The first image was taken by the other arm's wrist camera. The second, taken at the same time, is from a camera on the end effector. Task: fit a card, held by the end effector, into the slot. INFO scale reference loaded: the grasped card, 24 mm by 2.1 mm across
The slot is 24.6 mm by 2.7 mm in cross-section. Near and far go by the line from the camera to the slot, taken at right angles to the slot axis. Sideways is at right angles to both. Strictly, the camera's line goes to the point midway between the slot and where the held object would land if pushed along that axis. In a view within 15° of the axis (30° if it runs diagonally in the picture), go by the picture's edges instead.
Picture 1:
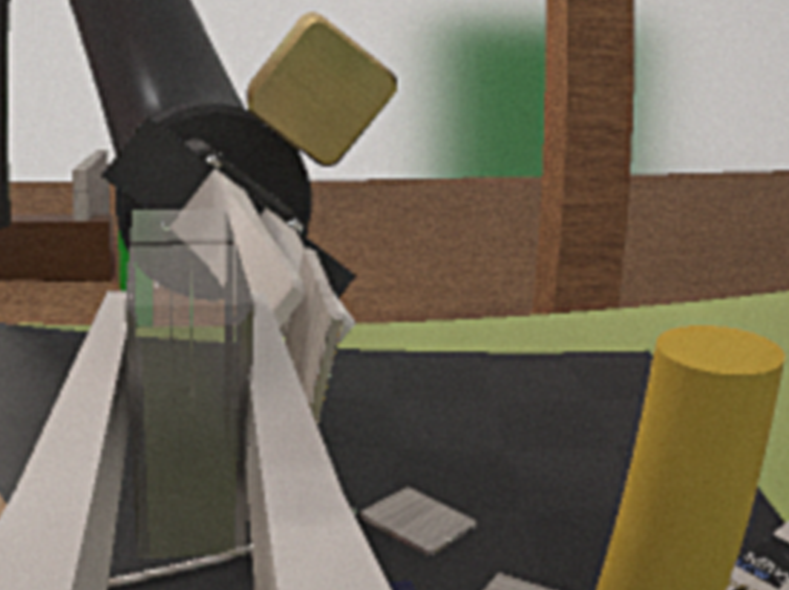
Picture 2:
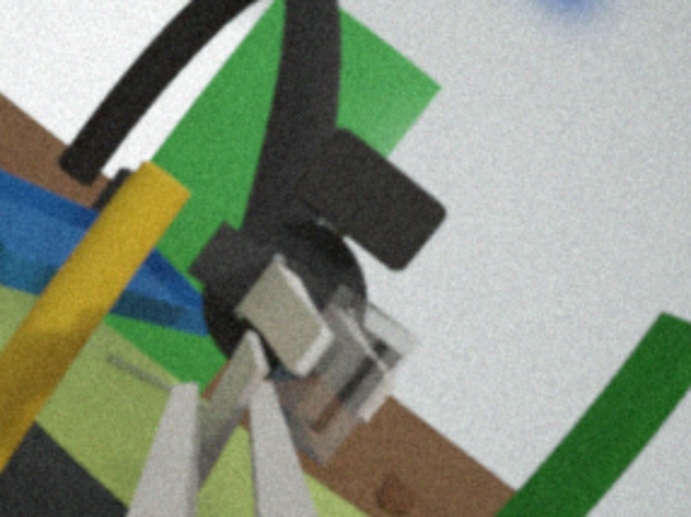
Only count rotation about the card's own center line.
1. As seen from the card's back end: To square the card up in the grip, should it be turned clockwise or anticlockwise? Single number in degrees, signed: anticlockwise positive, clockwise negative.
29.7

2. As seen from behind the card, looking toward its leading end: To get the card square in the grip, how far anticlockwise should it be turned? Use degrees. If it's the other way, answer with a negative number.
29.7

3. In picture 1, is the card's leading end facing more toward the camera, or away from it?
toward

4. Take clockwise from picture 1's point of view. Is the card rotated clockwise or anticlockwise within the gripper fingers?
anticlockwise
